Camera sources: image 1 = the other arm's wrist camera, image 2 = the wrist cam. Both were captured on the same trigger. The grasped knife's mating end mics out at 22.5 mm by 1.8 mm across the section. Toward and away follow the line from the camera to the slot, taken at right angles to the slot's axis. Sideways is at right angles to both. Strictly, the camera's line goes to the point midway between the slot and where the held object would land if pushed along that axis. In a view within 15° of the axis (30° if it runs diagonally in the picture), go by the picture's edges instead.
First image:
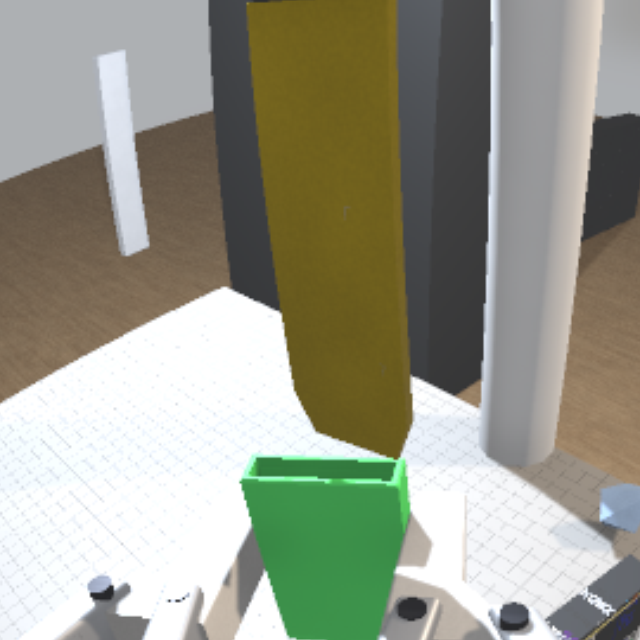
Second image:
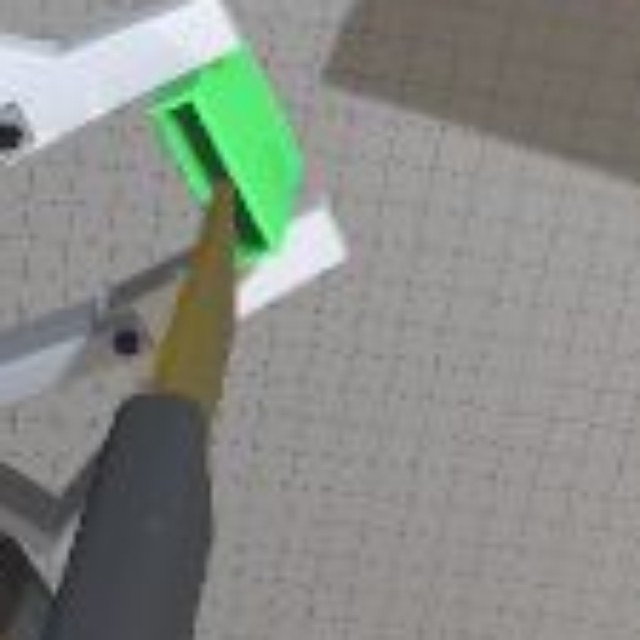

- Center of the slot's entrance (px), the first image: (321, 468)
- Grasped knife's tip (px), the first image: (356, 444)
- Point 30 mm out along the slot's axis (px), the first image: (294, 311)
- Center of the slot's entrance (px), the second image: (215, 181)
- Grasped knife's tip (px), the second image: (232, 234)
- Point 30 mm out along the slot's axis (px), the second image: (189, 258)
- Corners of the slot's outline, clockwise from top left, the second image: (159, 114), (191, 100), (269, 248), (239, 261)
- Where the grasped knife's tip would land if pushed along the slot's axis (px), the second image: (236, 221)
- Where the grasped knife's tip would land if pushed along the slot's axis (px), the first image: (360, 469)
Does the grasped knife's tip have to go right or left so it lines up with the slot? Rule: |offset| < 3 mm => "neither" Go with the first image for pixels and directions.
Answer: Left
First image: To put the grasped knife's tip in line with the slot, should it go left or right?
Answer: Left
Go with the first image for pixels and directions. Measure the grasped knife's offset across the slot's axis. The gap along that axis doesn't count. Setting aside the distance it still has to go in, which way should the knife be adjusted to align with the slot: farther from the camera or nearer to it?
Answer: Farther
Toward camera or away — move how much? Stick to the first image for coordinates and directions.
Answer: 2.1 mm away from the camera.
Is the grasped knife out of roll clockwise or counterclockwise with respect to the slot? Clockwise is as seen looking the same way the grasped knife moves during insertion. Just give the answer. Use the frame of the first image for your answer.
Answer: Clockwise
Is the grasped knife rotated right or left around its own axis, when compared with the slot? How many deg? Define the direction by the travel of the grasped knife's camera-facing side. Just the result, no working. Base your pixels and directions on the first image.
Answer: Left, 24°
